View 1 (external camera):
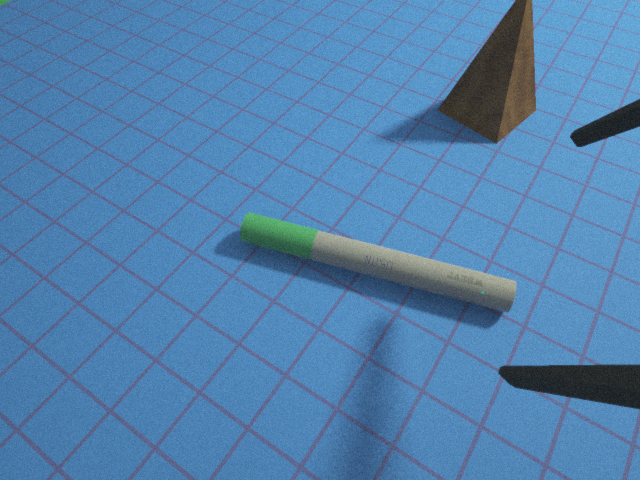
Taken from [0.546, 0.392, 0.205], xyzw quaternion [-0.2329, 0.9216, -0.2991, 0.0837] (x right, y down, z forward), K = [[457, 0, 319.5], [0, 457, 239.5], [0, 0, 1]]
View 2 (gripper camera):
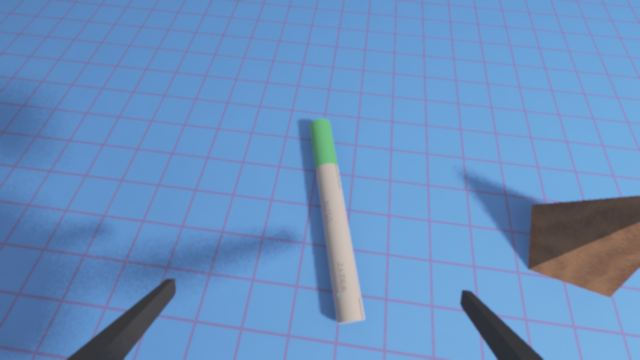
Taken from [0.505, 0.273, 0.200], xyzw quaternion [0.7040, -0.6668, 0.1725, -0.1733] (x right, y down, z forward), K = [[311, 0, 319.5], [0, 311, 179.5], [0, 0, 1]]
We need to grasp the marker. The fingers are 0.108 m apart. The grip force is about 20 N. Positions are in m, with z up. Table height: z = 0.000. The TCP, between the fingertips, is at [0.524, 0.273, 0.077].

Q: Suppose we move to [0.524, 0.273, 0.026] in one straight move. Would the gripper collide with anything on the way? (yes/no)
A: no
